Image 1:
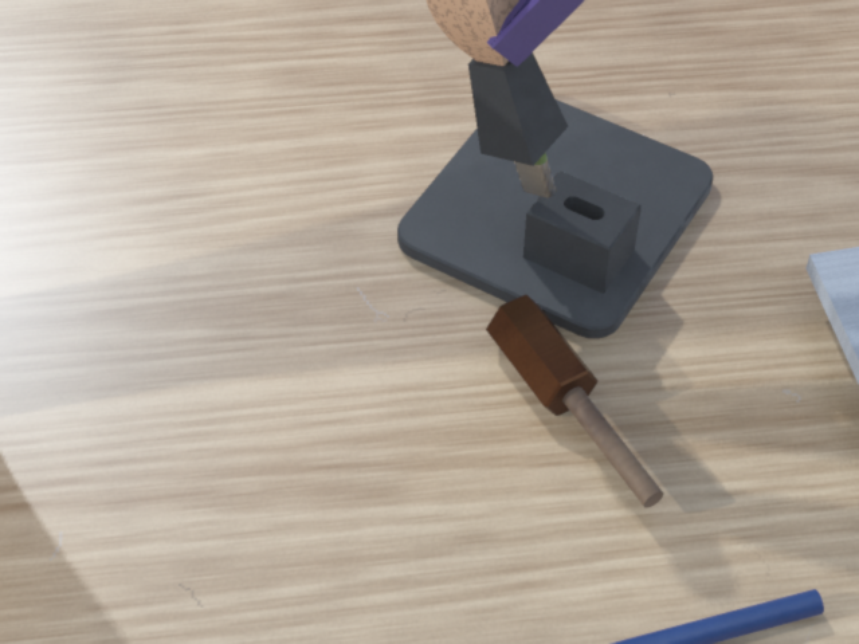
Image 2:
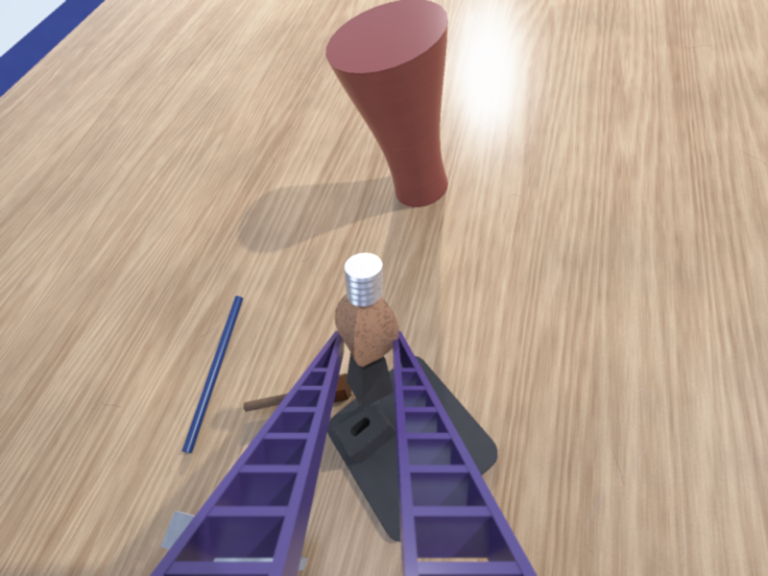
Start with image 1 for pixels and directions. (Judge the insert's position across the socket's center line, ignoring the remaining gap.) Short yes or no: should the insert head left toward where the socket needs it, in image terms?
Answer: No
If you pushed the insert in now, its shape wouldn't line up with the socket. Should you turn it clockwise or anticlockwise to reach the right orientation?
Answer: Turn it anticlockwise.
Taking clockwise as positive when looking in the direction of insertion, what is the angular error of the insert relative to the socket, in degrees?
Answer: 5°
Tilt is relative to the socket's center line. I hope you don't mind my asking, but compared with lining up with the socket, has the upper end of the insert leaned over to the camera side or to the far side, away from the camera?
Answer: Far side
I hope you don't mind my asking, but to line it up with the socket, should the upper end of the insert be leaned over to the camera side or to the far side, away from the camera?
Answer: Camera side
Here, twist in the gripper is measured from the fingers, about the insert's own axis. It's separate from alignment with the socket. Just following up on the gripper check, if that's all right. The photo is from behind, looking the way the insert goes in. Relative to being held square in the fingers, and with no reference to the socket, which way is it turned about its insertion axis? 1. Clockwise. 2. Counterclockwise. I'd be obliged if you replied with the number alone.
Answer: 2
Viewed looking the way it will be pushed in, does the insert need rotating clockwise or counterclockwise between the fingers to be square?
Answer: clockwise
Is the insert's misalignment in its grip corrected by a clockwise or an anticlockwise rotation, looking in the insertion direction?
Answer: Clockwise
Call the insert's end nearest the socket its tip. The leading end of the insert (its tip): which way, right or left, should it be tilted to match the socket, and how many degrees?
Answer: Left, 17°
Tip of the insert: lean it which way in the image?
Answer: Left
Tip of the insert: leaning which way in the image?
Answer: Right
